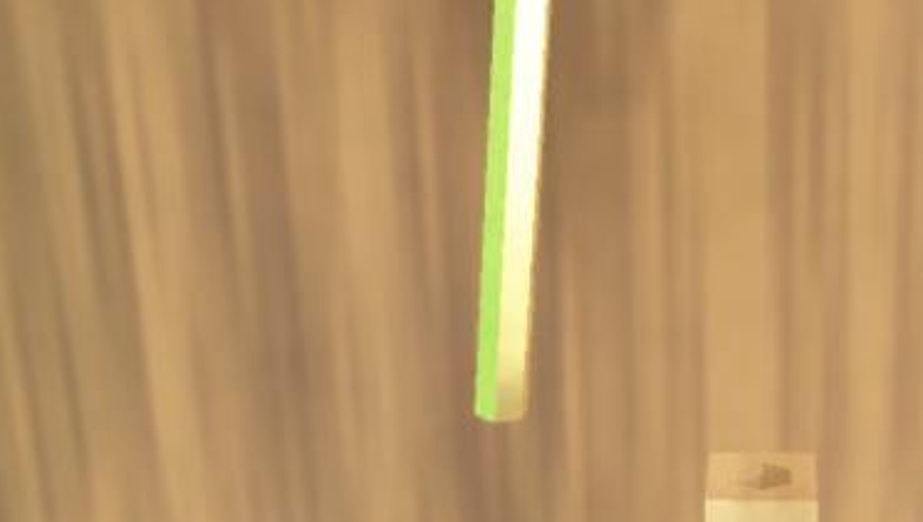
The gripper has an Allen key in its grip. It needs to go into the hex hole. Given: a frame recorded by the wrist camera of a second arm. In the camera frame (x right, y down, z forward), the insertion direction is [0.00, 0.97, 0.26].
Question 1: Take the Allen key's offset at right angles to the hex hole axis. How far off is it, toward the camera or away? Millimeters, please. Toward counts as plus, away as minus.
-6.3 mm
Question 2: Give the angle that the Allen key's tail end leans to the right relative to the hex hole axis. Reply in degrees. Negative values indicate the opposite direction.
5
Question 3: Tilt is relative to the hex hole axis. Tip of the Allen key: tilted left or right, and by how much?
Left by 5°
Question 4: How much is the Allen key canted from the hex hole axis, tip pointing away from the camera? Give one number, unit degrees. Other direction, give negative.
1
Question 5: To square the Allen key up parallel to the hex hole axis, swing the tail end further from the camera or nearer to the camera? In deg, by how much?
further, 1°
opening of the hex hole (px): (761, 475)
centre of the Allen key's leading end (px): (501, 414)
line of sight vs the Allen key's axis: 68°
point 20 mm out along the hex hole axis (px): (764, 119)
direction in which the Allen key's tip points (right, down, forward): [-0.09, 0.96, 0.26]
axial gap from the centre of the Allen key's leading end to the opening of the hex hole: 1.6 mm
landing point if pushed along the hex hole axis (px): (502, 440)
